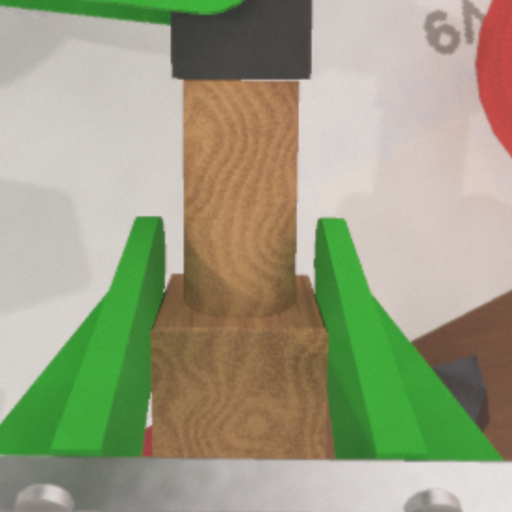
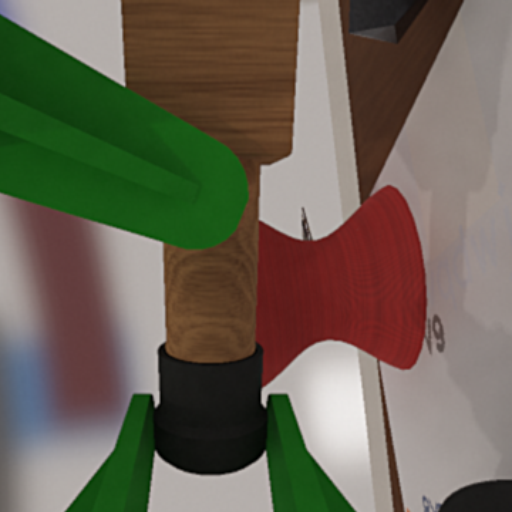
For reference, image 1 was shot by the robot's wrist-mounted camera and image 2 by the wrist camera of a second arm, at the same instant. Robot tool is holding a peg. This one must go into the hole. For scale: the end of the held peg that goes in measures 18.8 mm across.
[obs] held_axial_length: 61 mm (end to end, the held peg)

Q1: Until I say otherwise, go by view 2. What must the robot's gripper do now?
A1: It's lined up and straight, so slide it straight in.
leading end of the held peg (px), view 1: [241, 80]
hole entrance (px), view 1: [241, 79]
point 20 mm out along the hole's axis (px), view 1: [240, 201]
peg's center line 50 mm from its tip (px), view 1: [239, 373]
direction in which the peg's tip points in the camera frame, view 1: [0.01, -0.99, -0.12]
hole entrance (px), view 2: [210, 348]
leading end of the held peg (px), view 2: [210, 347]
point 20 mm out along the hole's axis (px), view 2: [210, 252]
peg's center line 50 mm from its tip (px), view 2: [210, 78]
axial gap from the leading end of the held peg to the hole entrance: 0.0 cm
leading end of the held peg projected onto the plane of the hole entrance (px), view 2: [210, 348]
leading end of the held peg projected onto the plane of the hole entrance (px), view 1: [241, 79]
